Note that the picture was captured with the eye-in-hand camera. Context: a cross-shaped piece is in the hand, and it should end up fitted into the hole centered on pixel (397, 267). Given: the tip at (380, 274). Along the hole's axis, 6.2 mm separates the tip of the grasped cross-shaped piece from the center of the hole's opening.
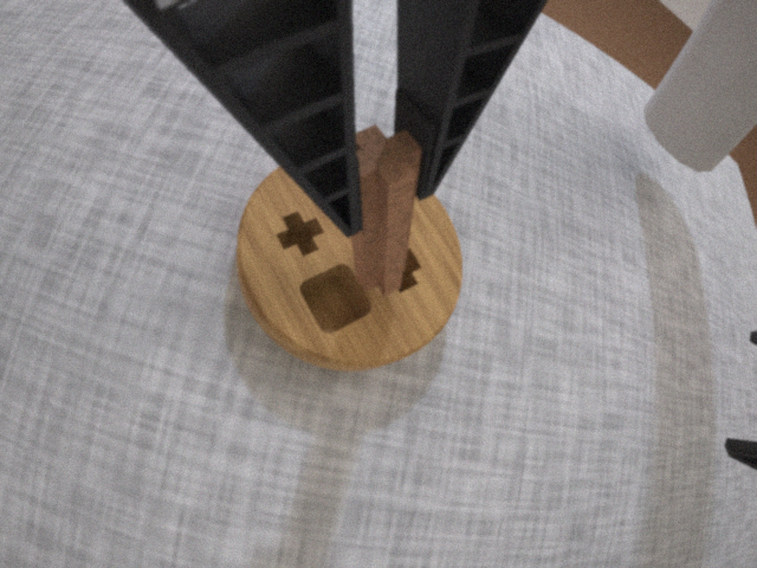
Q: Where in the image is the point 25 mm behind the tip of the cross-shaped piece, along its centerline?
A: (380, 243)
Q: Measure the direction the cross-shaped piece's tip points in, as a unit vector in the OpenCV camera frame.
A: [0.00, 0.37, 0.93]
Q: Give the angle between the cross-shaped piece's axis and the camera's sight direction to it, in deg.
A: 23°
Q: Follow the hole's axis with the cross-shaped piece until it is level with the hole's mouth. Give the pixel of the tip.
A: (375, 279)
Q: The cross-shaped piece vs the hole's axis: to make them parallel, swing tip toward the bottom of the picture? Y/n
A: no
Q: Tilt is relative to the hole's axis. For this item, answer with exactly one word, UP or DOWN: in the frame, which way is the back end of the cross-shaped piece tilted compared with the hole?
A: UP
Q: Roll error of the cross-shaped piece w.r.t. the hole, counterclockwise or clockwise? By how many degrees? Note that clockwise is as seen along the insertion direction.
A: clockwise, 1°
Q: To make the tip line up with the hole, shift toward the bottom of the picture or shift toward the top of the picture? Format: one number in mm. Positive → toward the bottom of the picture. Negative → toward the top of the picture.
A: -6.1
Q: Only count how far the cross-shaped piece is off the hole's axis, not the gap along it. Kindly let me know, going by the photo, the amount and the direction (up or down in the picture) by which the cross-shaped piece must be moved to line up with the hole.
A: Up, 6.1 mm
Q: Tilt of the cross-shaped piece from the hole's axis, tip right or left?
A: right
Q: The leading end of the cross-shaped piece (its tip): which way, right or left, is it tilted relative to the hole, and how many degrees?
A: Right, 18°
